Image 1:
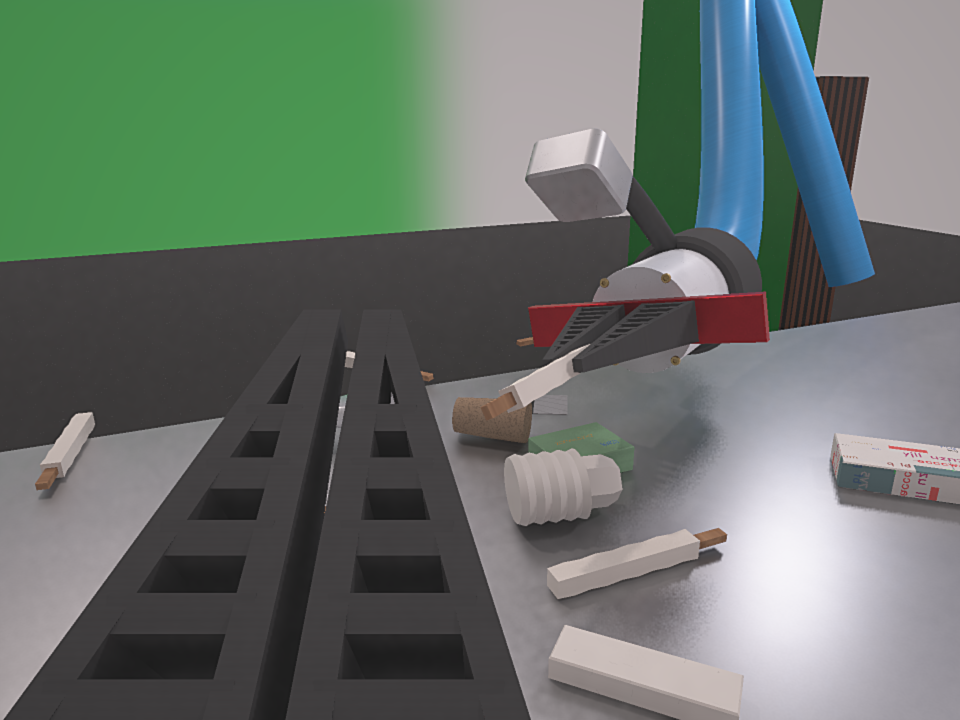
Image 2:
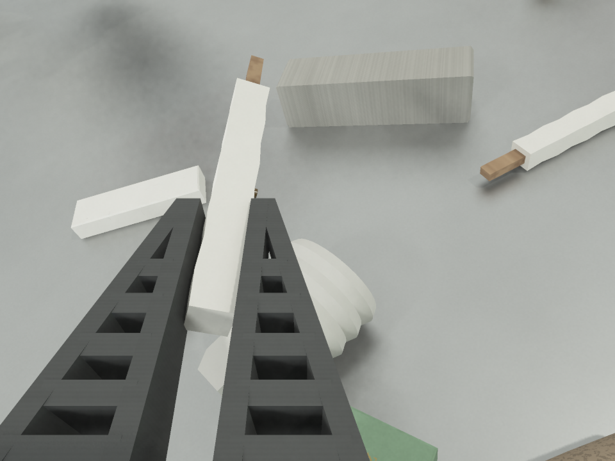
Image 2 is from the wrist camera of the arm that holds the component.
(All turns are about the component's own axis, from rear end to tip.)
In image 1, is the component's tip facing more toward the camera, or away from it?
toward

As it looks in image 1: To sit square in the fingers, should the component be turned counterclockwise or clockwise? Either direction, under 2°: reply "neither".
clockwise
